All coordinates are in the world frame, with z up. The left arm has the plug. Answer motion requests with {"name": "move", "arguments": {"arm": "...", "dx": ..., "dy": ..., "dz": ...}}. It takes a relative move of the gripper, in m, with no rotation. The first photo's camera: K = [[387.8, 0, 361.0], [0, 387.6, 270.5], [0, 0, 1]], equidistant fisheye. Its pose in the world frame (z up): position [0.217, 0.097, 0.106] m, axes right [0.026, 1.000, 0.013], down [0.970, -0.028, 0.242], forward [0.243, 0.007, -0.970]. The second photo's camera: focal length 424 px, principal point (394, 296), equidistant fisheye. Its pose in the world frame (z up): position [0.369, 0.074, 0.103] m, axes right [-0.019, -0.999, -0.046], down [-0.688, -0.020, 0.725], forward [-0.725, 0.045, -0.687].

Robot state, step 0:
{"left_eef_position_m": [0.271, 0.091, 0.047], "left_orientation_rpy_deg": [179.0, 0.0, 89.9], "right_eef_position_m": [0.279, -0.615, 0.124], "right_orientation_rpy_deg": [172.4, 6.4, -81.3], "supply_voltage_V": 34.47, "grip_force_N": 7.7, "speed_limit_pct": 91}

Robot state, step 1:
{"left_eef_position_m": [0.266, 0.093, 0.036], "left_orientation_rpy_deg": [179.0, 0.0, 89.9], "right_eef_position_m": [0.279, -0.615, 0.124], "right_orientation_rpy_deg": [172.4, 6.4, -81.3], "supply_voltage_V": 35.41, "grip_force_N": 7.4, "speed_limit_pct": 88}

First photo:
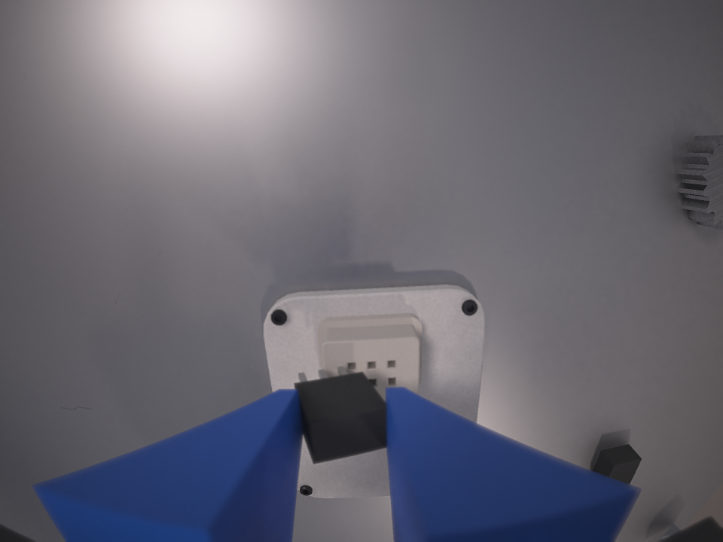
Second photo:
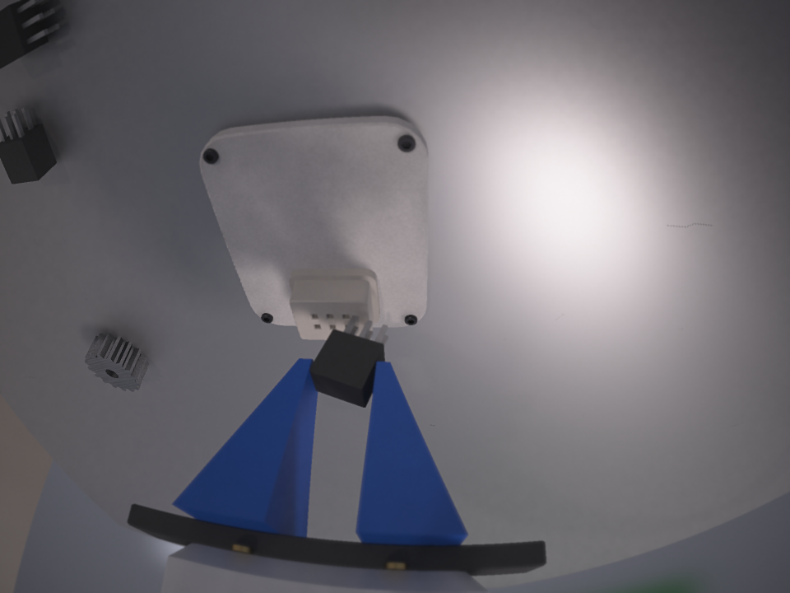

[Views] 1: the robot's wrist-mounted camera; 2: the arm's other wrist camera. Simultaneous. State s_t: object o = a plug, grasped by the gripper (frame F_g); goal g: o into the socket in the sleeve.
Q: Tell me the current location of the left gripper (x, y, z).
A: [0.266, 0.093, 0.036]
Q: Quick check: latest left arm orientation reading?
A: [179.0, 0.0, 89.9]
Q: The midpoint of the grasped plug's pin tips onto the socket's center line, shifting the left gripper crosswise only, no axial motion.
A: {"name": "move", "arguments": {"arm": "left", "dx": 0.000, "dy": 0.013, "dz": 0.000}}
